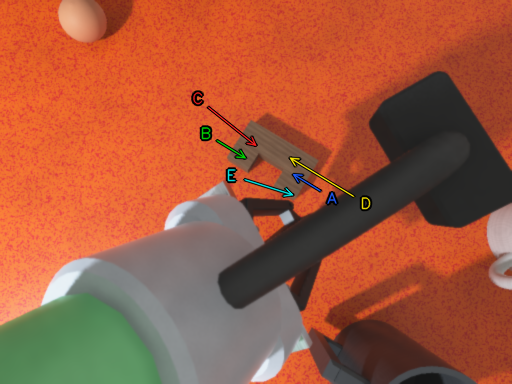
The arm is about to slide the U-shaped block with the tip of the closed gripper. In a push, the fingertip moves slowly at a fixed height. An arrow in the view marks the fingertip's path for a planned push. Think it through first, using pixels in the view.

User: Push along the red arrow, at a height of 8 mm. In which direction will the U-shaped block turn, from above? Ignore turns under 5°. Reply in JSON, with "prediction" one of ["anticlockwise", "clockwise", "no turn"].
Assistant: Center of mass: [273, 158]
Path: [208, 107] to [255, 145]
Looking along the push, its line passes 1 mm right of the center of mass.
That leaves almost no lever to turn it.
Answer: {"prediction": "no turn"}
